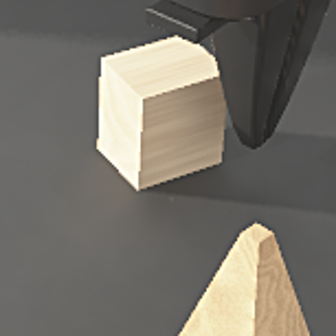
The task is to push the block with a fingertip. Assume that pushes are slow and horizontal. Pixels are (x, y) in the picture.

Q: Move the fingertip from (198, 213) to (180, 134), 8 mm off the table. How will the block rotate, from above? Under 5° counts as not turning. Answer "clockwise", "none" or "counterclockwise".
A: counterclockwise
